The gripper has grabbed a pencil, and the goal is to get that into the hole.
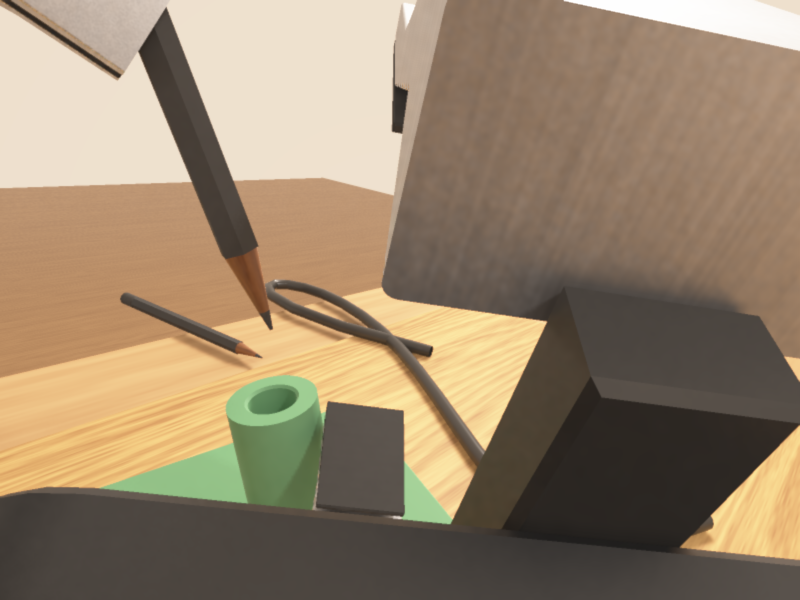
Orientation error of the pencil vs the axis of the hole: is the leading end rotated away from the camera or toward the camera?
toward
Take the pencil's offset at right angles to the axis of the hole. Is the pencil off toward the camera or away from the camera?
toward the camera
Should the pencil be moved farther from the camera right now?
Yes
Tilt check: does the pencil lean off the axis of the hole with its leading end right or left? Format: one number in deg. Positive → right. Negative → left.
10
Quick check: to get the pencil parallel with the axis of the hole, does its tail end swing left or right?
right
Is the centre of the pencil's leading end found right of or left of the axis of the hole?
right
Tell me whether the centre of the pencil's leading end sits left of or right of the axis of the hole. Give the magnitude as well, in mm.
right, 2.6 mm
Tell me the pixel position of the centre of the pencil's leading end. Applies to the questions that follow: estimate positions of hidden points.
(271,329)
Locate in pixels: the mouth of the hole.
(271,399)
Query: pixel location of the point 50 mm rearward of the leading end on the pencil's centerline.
(162,55)
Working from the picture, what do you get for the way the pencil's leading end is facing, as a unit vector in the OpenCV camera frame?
[0.27, 0.89, 0.38]
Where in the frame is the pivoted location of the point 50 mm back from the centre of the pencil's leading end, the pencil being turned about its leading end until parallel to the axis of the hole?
(216,44)
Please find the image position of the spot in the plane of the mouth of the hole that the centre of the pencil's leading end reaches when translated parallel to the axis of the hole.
(293,441)
